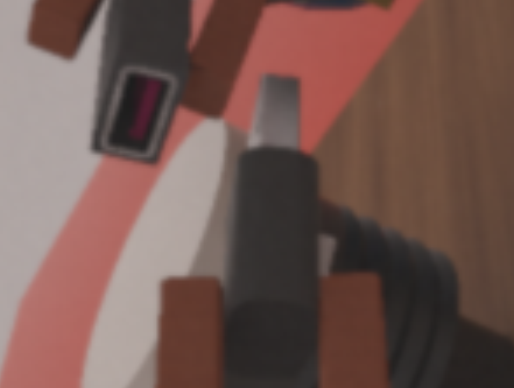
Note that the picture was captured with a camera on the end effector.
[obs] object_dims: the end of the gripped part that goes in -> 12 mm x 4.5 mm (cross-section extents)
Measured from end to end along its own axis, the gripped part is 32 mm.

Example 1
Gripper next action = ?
Swing the gripped part's tail end 2° toward the camera, pivoting on its tip. Roll it 10° clockwise, as seen from its tail end. Move the gripped part 15.9 mm left and 2.4 mm away from the camera. Then slide it straight in.
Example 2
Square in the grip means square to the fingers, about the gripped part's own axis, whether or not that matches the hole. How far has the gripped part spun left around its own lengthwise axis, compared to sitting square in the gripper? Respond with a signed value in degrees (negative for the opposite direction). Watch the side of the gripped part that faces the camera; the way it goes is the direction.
-8
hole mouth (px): (137, 113)
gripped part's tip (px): (273, 110)
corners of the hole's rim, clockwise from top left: (128, 69), (172, 79), (147, 154), (105, 145)
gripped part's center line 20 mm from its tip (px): (270, 246)
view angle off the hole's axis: 44°
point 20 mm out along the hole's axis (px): (127, 243)
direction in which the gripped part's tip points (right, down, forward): [0.02, -0.84, 0.54]
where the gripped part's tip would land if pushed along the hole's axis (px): (273, 104)
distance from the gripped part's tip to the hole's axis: 16.1 mm
